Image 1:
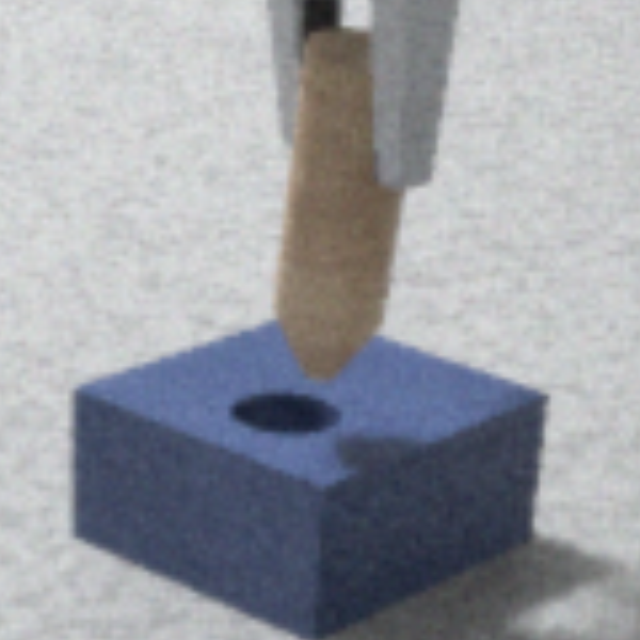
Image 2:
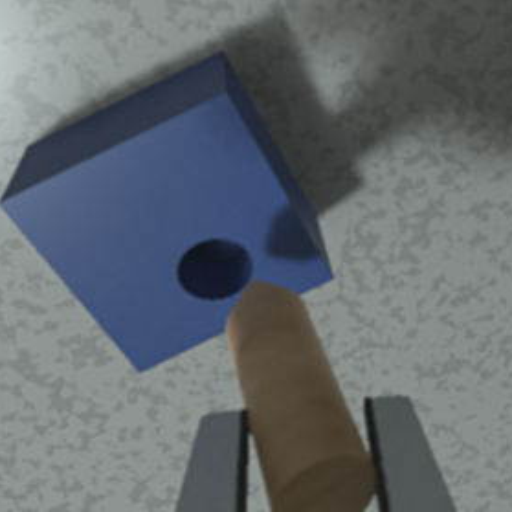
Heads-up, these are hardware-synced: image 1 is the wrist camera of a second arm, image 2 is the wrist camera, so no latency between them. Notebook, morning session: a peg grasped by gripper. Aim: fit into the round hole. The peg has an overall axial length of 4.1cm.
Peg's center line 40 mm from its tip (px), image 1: [364, 62]

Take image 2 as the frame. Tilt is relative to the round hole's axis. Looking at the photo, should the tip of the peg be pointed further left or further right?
It should be pointed further right.

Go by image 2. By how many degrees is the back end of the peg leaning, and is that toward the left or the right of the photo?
8°, toward the right.
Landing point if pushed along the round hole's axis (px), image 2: [253, 262]

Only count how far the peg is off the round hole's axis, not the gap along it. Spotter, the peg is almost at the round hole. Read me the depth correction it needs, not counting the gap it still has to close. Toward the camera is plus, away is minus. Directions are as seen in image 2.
-0.8 mm
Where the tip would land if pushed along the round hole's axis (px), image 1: [315, 432]
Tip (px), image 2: [256, 289]
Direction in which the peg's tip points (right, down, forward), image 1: [-0.10, 0.79, 0.61]
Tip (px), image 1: [319, 373]
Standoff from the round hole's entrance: 8.0 mm
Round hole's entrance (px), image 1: [285, 413]

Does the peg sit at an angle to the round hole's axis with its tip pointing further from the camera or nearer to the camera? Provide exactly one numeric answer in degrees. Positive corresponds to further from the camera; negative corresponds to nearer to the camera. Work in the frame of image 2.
1
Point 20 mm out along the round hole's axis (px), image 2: [217, 348]
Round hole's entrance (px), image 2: [215, 270]
